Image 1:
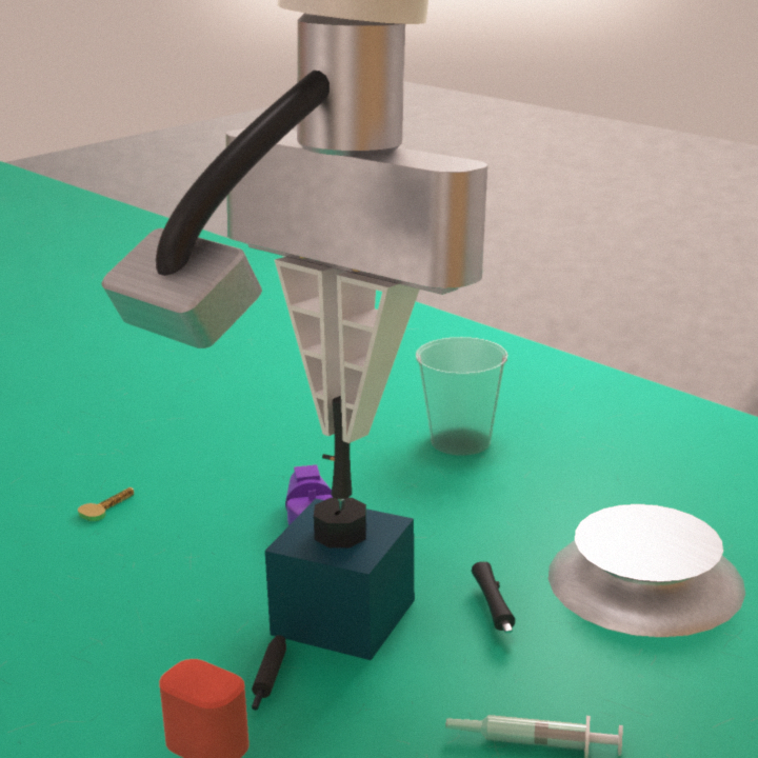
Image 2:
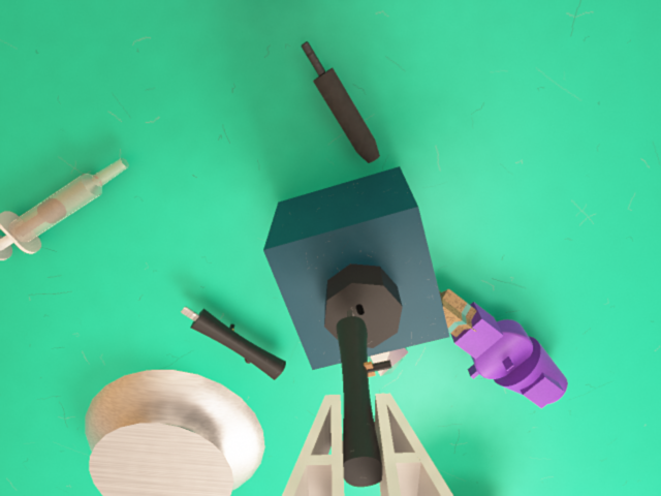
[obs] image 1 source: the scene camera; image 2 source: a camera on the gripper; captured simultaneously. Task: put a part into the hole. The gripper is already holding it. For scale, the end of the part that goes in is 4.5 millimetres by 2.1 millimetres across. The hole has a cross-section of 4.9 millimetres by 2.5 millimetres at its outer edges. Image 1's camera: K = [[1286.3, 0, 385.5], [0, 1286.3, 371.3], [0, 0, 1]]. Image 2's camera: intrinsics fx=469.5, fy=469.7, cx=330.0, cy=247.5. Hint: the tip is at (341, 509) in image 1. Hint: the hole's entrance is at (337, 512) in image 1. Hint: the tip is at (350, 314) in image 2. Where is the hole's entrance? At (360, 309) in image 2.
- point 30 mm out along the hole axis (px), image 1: (335, 461)
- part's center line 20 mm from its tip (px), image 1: (342, 473)
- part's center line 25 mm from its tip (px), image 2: (354, 365)
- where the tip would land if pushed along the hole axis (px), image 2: (350, 308)
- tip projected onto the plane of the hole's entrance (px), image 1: (341, 515)

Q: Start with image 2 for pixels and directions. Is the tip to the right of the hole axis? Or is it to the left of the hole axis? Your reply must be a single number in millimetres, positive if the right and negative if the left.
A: -3

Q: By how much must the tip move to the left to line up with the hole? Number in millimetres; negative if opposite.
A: -3

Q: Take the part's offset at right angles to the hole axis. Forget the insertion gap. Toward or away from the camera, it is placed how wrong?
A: Too much toward the camera

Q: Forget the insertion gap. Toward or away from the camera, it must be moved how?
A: Away from the camera

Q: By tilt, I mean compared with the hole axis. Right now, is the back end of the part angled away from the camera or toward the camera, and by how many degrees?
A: Away from the camera, 5 degrees

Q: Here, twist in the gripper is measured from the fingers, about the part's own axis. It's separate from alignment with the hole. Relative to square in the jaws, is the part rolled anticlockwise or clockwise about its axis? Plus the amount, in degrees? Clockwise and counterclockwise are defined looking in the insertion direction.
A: 14° anticlockwise

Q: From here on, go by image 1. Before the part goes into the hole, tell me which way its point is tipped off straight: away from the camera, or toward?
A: Toward

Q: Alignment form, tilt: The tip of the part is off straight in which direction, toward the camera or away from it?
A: The tip is off straight by 4° toward the camera.

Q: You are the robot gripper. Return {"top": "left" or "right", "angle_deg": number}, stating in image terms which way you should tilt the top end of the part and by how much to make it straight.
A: {"top": "left", "angle_deg": 3}

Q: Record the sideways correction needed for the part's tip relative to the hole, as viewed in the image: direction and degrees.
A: Right, 3°
